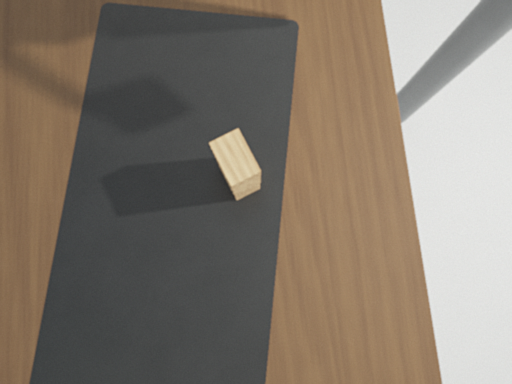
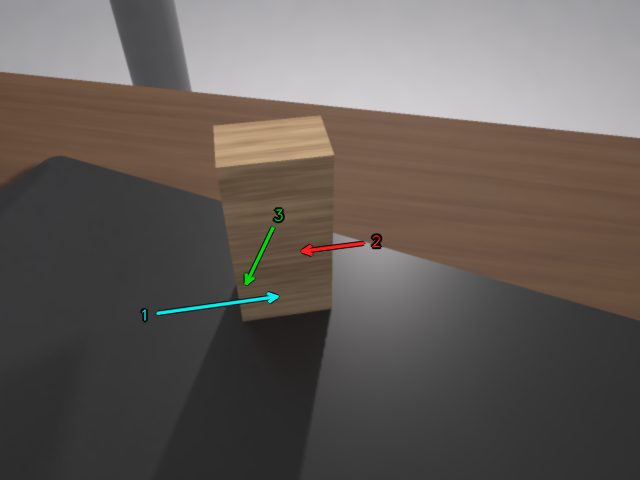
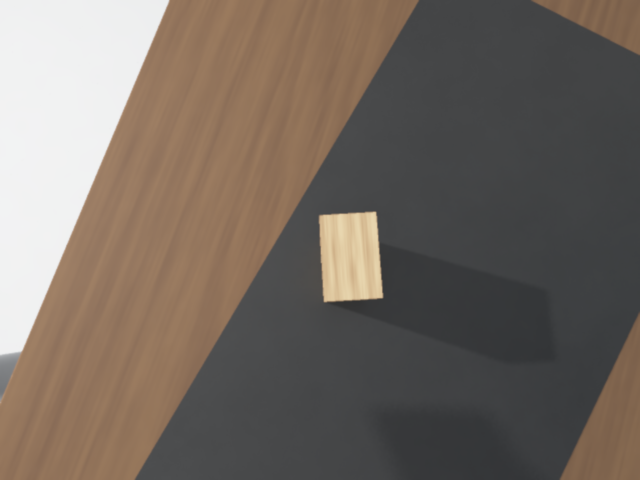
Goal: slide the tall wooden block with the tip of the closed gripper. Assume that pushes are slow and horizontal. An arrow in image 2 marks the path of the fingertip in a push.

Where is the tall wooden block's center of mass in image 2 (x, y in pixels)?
[278, 226]
